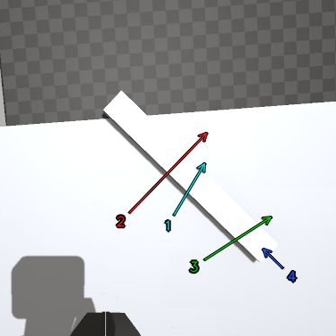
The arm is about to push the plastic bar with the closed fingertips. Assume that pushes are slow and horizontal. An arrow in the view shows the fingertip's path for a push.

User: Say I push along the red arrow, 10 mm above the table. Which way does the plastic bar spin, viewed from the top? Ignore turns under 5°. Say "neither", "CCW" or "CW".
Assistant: CW
